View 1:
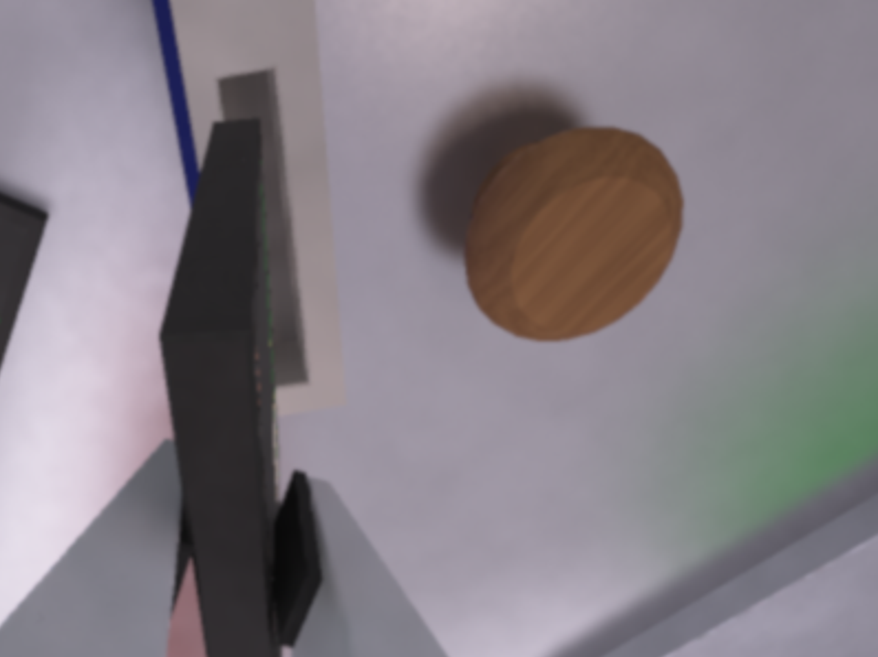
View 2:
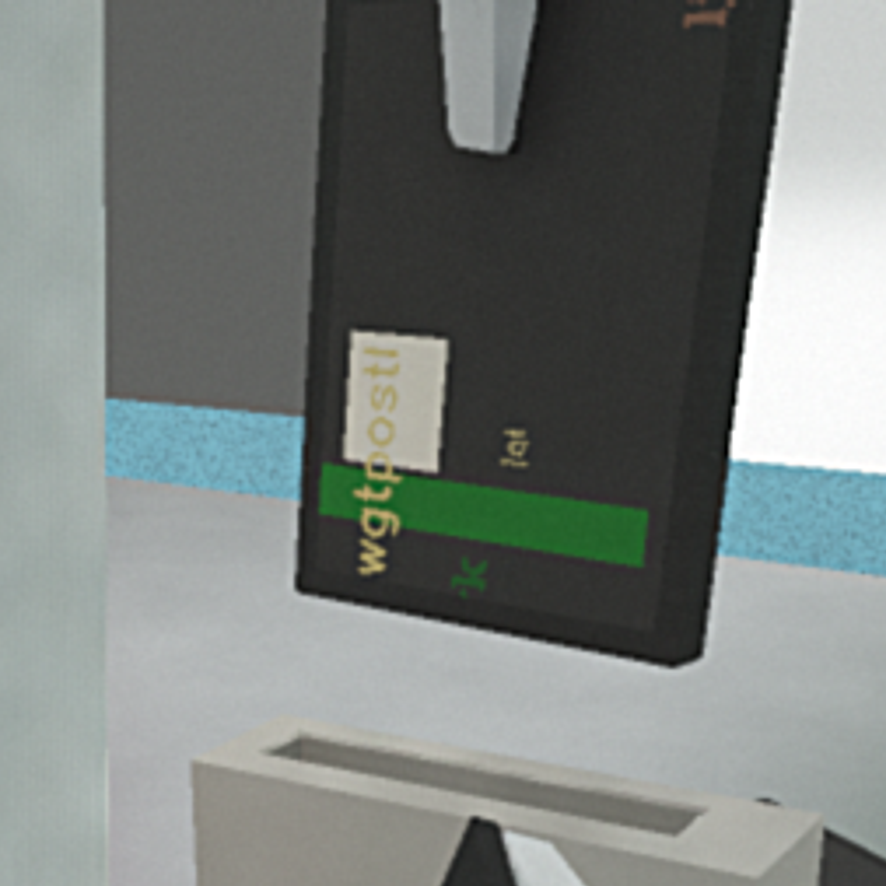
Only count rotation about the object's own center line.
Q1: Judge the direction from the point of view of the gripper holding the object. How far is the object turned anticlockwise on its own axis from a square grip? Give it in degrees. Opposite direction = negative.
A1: 21

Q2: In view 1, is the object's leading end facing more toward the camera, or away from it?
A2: Away

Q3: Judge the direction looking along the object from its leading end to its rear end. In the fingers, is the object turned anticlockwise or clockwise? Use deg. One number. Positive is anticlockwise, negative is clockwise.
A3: -21

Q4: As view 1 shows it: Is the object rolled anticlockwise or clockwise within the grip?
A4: Anticlockwise
